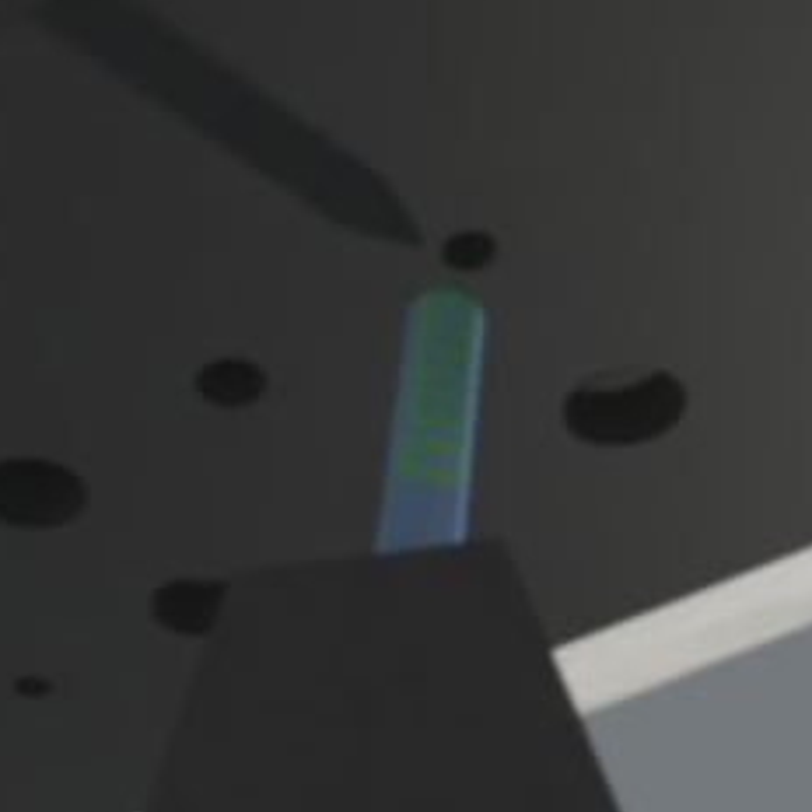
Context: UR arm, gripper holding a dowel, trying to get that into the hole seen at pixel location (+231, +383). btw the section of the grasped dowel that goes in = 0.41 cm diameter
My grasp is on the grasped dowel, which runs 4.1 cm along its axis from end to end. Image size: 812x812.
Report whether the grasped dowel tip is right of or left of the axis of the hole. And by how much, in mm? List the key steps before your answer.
Tip at [449, 284], hole at [231, 383]
Gap along the axis ≈ 1.6 mm
Pushed straight in, it lands at [447, 265]
Its miss has a component of 222.5 px right
Scale that way ≈ 16.7 px/mm
Offset = 222.5 / 16.7 = 13.3 mm
Answer: right, 13.3 mm
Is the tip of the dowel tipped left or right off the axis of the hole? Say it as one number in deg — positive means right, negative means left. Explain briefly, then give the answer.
Tip at [449, 284]
10 mm back along its center line: [433, 422]
If it were straight, that would be at [469, 419]
The difference has a component of 35.3 px left
At about 19.28 px/mm, that's 35.3 / 19.28 = 1.8 mm
Its tail end leans asin(1.8 / 10) = 10° that way, so its tip points right
Answer: 10
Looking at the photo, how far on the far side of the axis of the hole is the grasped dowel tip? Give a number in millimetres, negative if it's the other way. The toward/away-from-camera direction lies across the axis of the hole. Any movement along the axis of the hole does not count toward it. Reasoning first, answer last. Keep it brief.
Tip at [449, 284], hole at [231, 383]
Gap along the axis ≈ 1.6 mm
Pushed straight in, it lands at [447, 265]
Its miss has a component of 103.9 px toward the camera
Scale that way ≈ 11.53 px/mm
Offset = 103.9 / 11.53 = 9.0 mm
Answer: -9.0
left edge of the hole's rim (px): [194, 385]
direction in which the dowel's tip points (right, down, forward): [0.18, -0.72, 0.67]
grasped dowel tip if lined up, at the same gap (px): [231, 402]
